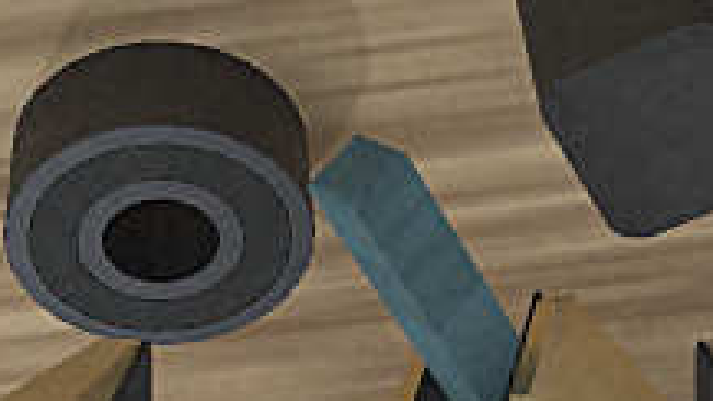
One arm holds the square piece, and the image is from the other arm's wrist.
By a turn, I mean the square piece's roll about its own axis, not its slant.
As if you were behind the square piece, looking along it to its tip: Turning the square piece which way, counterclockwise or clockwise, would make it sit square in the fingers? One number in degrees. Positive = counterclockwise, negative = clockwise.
-28

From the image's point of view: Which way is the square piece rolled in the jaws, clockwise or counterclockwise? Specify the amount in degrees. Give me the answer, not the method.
clockwise, 28°

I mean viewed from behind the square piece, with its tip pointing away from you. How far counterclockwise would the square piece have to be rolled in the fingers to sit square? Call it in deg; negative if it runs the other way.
-28

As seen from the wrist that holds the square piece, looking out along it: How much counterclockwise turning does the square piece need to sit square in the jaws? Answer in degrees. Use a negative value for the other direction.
-28
